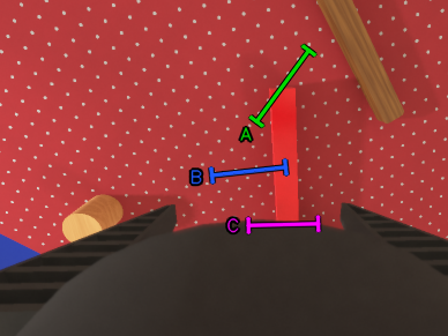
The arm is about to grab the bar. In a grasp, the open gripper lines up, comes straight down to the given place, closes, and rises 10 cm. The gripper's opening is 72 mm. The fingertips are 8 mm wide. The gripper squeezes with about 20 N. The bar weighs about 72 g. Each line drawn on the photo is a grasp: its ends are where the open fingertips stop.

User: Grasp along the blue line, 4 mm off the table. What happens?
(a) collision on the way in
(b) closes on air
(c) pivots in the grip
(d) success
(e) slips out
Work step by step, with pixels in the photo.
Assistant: Open fingertips: (211, 175) and (285, 167)
Way in: a finger hits the bar at (291, 171).
Answer: a
